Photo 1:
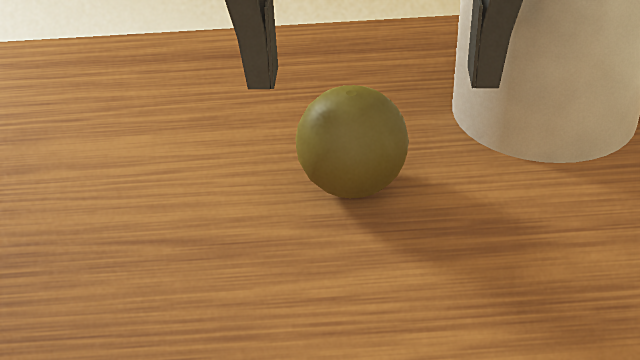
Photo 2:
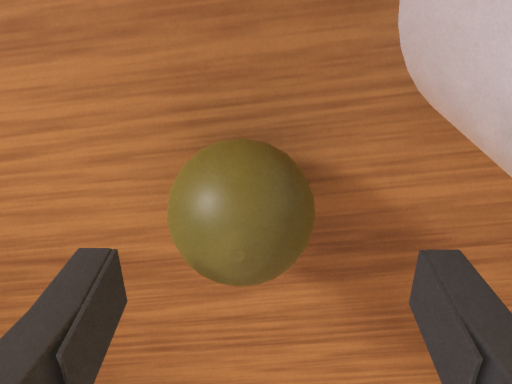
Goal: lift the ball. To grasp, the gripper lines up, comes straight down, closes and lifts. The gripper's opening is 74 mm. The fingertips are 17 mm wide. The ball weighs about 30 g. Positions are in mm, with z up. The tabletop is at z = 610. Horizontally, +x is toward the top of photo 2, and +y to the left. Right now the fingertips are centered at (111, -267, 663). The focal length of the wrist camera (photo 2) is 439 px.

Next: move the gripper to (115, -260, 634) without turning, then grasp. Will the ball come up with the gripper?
Yes.

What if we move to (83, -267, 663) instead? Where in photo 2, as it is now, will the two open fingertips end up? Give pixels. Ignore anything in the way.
(136, 350) and (397, 353)

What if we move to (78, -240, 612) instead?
(104, 257) and (291, 258)

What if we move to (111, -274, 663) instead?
(150, 276) and (441, 277)
